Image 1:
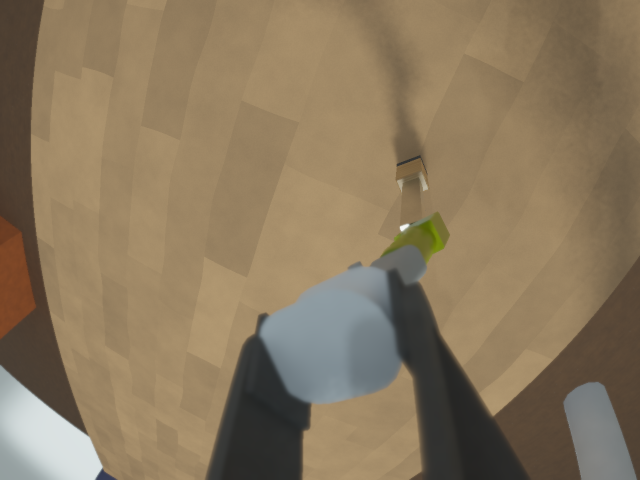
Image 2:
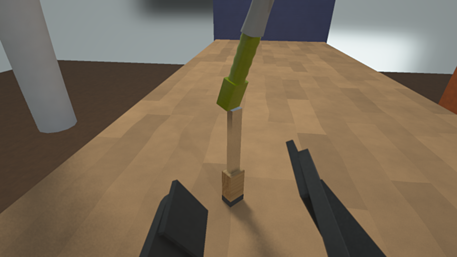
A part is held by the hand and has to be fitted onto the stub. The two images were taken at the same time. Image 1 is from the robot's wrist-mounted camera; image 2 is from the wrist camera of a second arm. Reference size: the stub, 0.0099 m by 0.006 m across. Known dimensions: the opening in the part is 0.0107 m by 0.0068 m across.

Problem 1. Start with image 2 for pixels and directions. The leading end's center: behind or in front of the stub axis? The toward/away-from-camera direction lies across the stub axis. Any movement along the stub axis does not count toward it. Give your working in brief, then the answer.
Image 2: leading end at (227, 105), stub at (234, 108)
Image 1: leading end at (428, 231), stub at (413, 229)
Let g be the gap along the axis, d the offset away from image 2's camera, and s the offset to the right in image 2
s ≈ -5.1 mm
In image 2 it looks 2.4 mm out along the axis: 0.92 g + 0.4 d + 0.01 s = 2.4
In image 1 it looks 0.9 mm out along the axis: 0.43 g + 0.84 d - 0.34 s = 0.9
Solving: g = 4.0 mm, d = -3.0 mm
Answer: in front

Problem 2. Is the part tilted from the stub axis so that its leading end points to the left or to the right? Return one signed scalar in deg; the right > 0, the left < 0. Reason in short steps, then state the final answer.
Leading end at (227, 105)
50 mm back along its center line: (251, 36)
If it were straight, that would be at (228, 30)
The difference has a component of 22.5 px to the right
At about 1.65 px/mm, that's 22.5 / 1.65 = 13.6 mm
Its rear end leans asin(13.6 / 50) = 16° that way, so its leading end points to the left
Answer: -16

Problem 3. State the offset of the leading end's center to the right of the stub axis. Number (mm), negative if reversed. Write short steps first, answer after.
Leading end at (227, 105), stub at (234, 108)
Gap along the axis ≈ 3.9 mm
Pushed straight on, it lands at (227, 110)
Its miss has a component of 6.9 px to the left
Scale that way ≈ 1.35 px/mm
Offset = 6.9 / 1.35 = 5.1 mm
Answer: -5.1

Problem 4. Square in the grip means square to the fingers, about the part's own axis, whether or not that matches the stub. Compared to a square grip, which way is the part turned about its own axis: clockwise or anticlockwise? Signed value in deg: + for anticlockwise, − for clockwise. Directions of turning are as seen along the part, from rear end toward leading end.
+6

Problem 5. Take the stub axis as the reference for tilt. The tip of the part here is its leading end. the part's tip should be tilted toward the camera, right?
yes

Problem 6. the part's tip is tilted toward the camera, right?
no

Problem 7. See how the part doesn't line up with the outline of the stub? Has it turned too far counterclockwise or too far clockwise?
counterclockwise

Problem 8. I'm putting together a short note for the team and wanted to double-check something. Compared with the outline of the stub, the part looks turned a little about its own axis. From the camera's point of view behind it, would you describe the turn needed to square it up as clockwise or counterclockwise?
Clockwise

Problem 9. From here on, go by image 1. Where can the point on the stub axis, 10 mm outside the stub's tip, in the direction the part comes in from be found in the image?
(413, 240)

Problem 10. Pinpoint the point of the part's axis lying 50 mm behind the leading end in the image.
(399, 267)

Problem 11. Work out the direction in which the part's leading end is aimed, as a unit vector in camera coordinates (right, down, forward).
[0.42, -0.21, 0.88]

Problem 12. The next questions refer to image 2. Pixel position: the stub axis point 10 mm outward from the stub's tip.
(235, 95)

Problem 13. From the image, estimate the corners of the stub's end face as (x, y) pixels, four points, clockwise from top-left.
(227, 108), (237, 105), (242, 108), (232, 111)

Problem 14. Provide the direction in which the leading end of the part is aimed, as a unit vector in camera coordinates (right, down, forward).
[-0.28, 0.76, 0.59]

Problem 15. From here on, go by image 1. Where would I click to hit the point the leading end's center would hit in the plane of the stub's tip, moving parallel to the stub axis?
(427, 227)

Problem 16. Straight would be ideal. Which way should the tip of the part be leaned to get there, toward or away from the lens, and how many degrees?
Toward the lens, 15°

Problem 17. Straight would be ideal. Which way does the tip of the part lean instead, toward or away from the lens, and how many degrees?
Away from the lens, 15°
